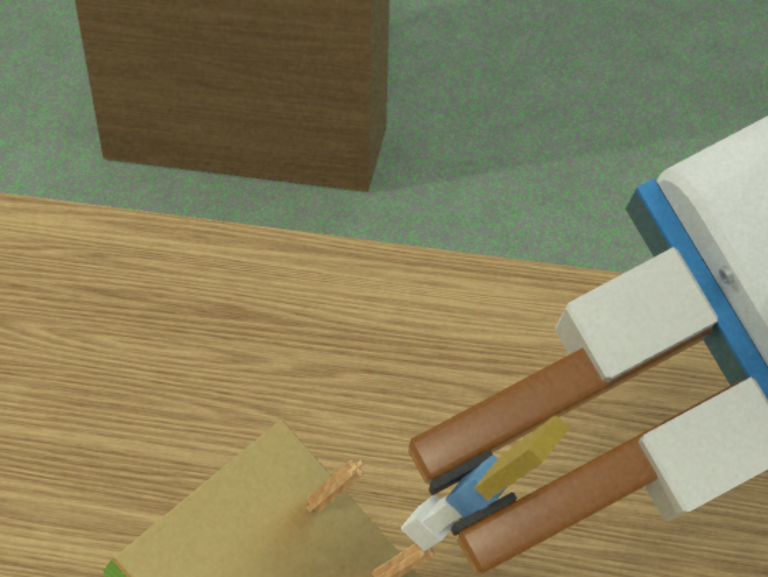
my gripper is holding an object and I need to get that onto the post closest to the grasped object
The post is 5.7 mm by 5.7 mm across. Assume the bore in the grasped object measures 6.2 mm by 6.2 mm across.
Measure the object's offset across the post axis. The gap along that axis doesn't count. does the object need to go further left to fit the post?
no
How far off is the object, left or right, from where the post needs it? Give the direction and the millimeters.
3.7 mm left
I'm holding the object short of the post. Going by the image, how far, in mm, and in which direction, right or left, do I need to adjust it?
3.7 mm, right
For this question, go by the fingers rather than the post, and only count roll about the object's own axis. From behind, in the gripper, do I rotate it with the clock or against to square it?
with
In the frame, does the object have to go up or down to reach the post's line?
It has to go down in the frame.
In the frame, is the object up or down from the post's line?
It's up from the line in the frame.
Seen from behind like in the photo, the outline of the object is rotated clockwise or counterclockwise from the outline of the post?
counterclockwise
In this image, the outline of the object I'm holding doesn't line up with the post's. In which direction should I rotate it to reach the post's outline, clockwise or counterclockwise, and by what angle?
Clockwise, 5.8°.
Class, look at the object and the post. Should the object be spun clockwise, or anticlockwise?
clockwise
